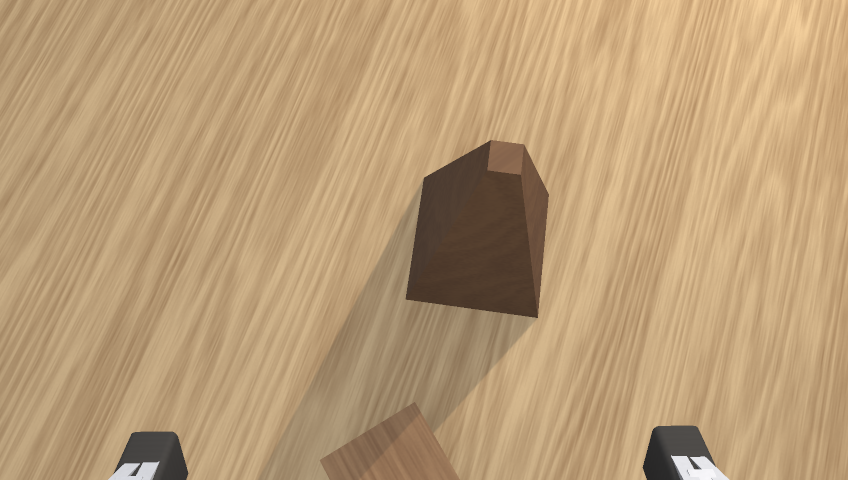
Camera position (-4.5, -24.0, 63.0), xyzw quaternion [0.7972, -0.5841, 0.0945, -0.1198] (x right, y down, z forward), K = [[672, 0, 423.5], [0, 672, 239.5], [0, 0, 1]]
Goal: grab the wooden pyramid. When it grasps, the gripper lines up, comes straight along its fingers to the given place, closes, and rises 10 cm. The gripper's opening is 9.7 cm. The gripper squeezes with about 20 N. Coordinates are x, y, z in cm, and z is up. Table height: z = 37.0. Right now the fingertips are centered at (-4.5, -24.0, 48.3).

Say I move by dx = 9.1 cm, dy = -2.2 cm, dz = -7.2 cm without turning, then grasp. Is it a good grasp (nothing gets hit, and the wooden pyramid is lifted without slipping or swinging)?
Yes
